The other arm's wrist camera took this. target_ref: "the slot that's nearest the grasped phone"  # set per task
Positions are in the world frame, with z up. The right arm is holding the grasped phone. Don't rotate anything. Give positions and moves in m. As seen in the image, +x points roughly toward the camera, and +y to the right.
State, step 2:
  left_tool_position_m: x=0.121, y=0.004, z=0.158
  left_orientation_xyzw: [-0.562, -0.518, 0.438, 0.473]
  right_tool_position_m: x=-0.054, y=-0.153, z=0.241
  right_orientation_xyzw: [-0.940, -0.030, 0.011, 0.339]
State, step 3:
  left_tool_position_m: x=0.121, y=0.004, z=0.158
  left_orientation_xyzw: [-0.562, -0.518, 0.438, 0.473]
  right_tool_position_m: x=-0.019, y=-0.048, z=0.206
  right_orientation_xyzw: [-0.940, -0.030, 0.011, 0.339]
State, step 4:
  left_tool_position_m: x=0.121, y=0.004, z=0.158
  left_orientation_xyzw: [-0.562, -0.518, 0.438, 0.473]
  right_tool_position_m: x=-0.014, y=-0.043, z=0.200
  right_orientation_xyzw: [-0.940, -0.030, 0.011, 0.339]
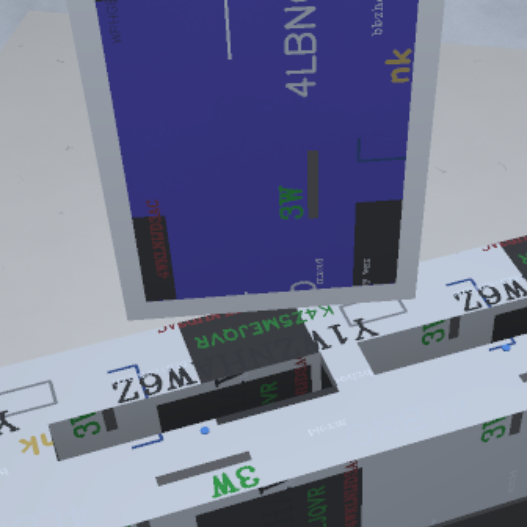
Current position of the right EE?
x=-0.014, y=-0.043, z=0.200
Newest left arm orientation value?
[-0.562, -0.518, 0.438, 0.473]
